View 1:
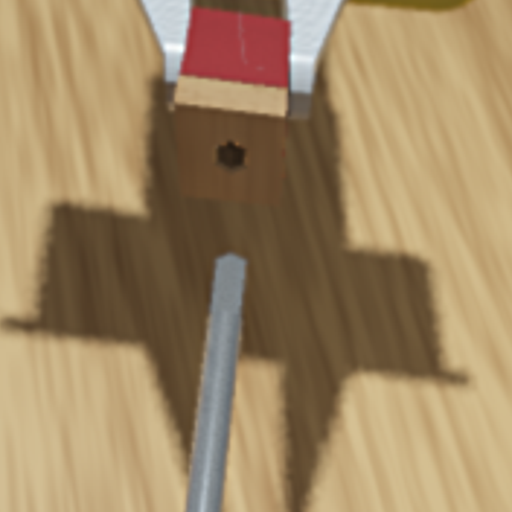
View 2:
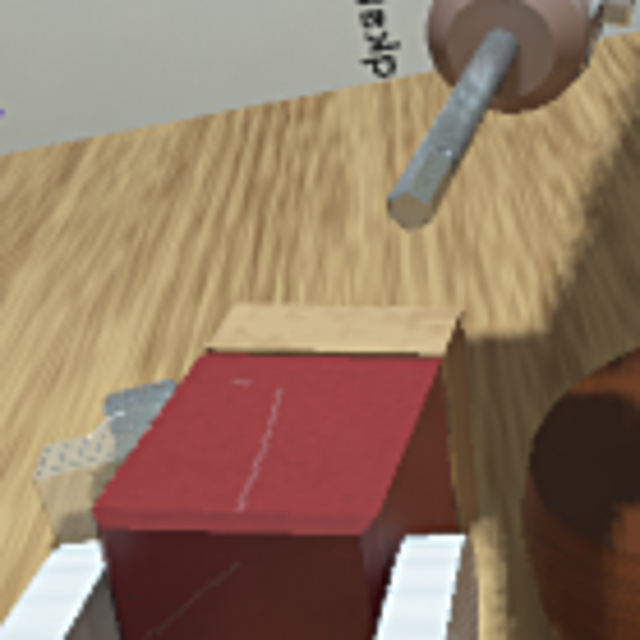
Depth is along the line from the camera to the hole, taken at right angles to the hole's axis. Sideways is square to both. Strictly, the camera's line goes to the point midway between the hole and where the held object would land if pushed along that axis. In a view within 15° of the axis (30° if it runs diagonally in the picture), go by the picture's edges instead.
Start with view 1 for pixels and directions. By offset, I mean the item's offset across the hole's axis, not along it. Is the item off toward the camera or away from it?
toward
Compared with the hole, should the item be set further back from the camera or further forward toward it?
Further back
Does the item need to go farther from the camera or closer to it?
Farther from the camera, by 3.7 mm.
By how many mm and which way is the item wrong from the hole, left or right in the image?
1.9 mm right
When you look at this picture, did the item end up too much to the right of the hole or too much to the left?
right
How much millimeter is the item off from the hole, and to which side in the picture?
1.9 mm to the right
